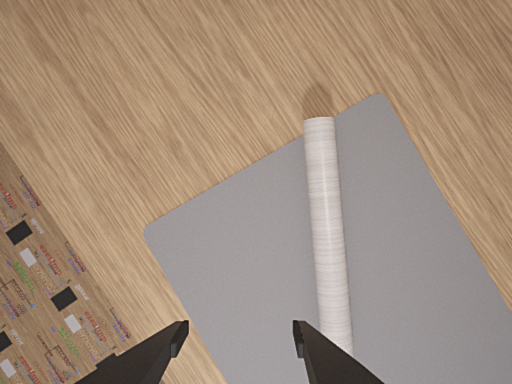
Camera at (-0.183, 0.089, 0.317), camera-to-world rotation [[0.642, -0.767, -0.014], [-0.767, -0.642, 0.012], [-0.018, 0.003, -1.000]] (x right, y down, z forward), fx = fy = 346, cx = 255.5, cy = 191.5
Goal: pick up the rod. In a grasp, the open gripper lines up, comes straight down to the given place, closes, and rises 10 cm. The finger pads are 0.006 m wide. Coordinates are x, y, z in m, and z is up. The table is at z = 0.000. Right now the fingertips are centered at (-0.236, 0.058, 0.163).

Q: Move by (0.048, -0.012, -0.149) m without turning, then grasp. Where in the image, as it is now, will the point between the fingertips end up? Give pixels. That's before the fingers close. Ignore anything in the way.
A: (296, 226)

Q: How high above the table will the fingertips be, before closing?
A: 0.013 m

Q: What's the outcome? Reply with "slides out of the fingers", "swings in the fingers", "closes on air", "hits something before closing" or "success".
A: hits something before closing
